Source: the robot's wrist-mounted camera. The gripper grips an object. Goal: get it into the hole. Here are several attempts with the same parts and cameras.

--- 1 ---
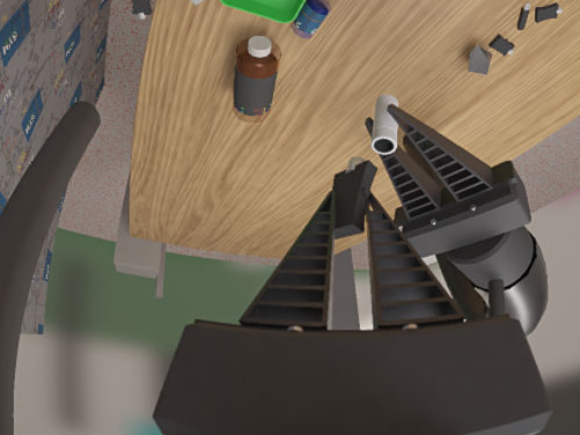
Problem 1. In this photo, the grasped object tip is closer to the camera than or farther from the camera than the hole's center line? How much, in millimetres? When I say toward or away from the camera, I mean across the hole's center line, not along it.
farther, 5.5 mm
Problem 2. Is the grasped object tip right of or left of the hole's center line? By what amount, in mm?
left, 14.2 mm
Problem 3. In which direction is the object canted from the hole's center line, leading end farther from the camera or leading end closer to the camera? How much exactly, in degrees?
closer, 1 degree
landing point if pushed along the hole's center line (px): (359, 149)

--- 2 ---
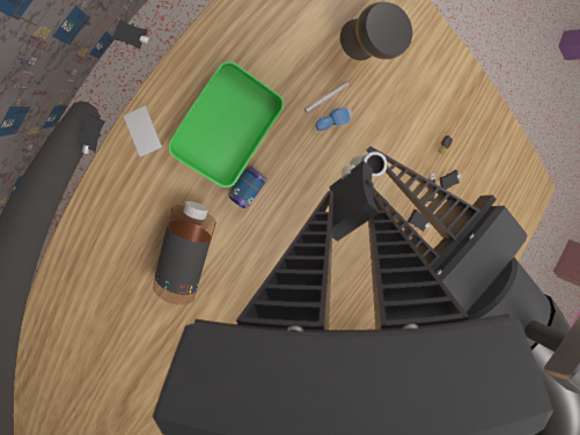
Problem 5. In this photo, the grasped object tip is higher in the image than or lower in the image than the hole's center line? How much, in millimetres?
lower, 4.9 mm
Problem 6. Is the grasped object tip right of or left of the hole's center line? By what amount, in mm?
left, 16.9 mm
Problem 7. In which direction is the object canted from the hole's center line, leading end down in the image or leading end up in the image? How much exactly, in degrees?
up, 31 degrees
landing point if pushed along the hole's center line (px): (349, 172)

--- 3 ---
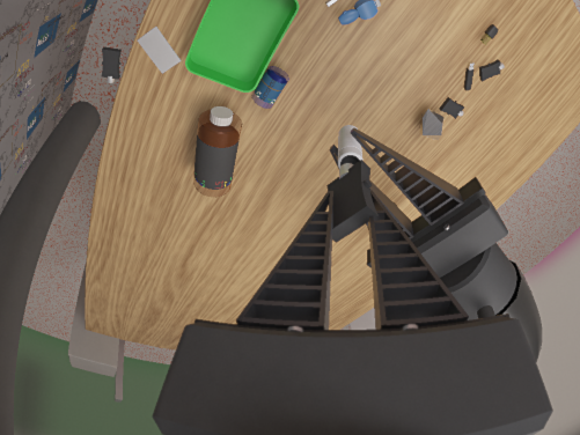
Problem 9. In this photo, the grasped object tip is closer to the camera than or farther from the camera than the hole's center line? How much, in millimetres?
farther, 2.5 mm
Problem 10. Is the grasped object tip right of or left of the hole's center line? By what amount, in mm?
left, 1.7 mm
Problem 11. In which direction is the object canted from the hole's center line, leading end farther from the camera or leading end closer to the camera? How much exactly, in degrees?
closer, 2 degrees
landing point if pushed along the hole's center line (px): (347, 167)

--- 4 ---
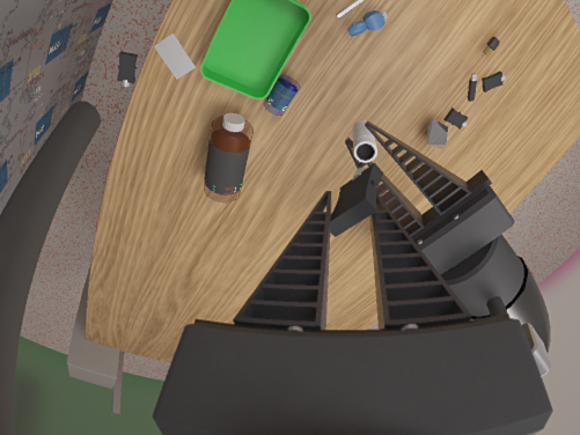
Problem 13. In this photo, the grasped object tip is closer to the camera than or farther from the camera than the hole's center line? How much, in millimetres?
farther, 6.6 mm
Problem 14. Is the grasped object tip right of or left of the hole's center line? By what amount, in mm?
left, 3.3 mm
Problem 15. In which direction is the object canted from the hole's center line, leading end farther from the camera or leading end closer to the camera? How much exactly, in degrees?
farther, 4 degrees
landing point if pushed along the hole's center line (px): (361, 161)

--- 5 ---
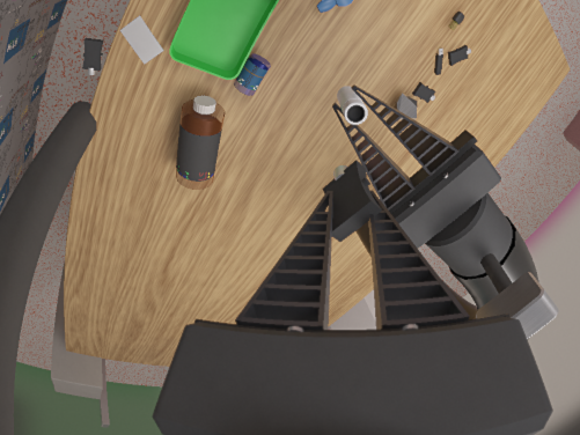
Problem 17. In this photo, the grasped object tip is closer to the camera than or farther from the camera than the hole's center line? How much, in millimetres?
farther, 22.0 mm
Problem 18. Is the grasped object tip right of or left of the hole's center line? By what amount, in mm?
left, 20.9 mm
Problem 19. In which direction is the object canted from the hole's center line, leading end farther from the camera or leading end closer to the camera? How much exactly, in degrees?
0 degrees
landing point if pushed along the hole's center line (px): (336, 152)

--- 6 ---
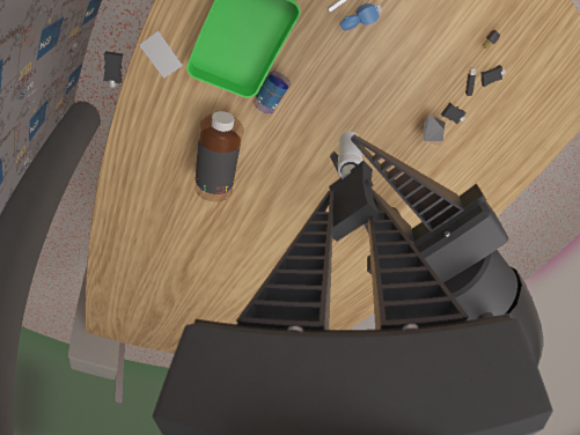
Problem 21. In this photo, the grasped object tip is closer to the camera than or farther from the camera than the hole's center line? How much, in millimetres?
0.0 mm
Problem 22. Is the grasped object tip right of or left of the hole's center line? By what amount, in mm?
left, 0.2 mm
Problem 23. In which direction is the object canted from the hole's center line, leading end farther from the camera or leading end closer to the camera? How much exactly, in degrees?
0 degrees
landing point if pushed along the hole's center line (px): (350, 170)

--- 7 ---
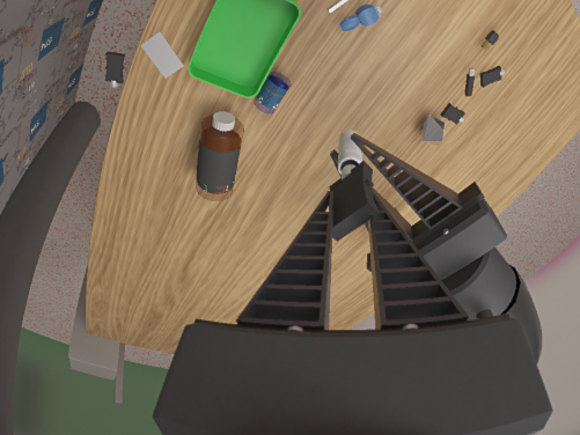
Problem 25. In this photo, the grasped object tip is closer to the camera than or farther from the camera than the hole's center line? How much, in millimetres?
0.0 mm
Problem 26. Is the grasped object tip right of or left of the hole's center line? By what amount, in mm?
0.0 mm
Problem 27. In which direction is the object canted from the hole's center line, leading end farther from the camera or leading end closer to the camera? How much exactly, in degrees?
0 degrees
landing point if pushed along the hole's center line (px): (350, 168)

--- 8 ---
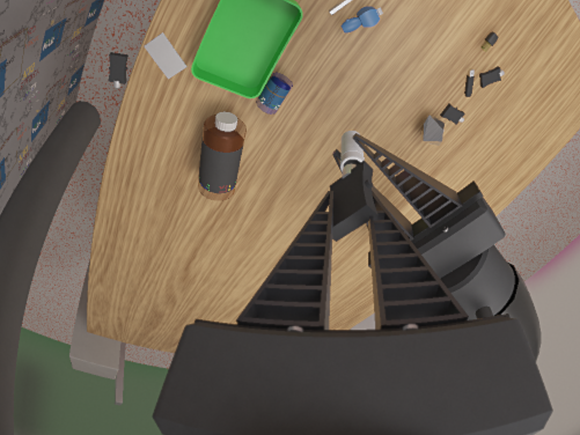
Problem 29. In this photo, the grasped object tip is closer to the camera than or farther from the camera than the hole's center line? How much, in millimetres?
closer, 3.2 mm
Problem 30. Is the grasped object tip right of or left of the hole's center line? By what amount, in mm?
left, 1.0 mm
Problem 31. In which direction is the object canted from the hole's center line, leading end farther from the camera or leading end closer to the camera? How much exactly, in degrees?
closer, 1 degree
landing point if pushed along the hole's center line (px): (350, 163)
